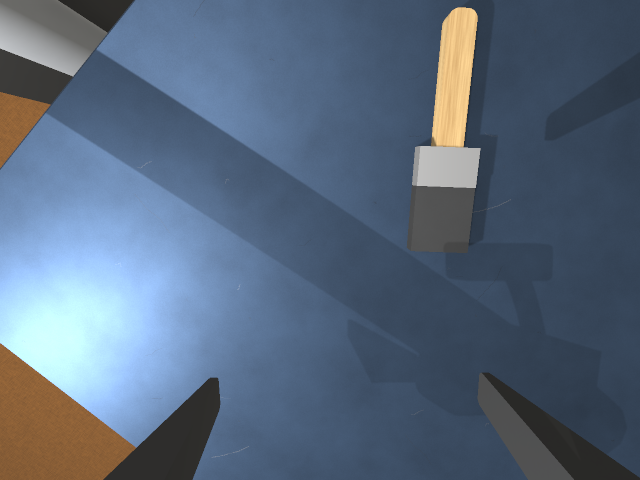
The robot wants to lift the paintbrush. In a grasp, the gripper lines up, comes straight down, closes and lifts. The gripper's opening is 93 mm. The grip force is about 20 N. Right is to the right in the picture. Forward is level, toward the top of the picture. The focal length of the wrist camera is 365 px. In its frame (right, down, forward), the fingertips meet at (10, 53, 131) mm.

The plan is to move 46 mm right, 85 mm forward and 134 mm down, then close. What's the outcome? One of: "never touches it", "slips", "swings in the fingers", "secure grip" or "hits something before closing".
hits something before closing

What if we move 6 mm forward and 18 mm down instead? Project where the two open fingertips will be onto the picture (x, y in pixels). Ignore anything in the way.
(230, 351) and (460, 347)
